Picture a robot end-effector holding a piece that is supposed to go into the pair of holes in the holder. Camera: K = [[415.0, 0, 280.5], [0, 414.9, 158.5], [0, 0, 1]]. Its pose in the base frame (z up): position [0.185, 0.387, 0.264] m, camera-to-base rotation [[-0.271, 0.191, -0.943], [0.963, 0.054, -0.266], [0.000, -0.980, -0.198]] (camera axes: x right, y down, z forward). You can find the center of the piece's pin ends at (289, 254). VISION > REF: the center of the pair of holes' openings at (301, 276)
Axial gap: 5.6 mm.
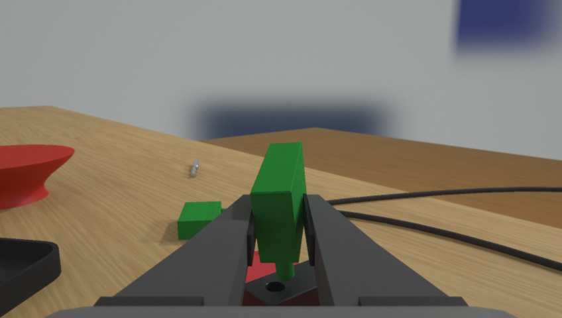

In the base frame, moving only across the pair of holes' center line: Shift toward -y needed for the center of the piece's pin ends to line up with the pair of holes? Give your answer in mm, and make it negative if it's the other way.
-5.6
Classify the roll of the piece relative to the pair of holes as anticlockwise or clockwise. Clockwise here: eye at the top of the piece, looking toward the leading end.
anticlockwise
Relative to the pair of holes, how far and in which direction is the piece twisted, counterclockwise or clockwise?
It's twisted 43.6° counterclockwise.
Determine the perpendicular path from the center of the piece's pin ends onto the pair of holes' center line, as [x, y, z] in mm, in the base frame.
[4.2, 5.6, 0.0]
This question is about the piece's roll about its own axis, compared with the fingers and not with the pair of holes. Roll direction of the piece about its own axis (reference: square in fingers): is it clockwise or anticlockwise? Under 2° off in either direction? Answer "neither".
clockwise
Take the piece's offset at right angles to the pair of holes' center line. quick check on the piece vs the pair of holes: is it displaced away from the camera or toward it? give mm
away from the camera, 5.4 mm
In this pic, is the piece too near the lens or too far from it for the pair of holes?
Too far
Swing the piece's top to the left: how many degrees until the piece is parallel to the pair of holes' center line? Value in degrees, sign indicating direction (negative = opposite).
-5.5
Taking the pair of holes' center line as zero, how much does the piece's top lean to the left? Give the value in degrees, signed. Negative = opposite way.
5.5
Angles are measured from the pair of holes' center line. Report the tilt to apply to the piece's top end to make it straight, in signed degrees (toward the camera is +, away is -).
-11.9°
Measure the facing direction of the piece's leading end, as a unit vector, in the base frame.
[-0.22, 0.05, -0.97]
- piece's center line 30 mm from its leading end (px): (281, 180)
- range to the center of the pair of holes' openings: 15.2 cm
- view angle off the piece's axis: 54.0°
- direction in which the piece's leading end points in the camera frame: [0.10, 0.91, 0.39]
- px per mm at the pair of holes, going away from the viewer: 1.3
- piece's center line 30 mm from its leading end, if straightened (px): (289, 174)
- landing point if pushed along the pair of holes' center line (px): (289, 268)
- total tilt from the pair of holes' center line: 13.1°
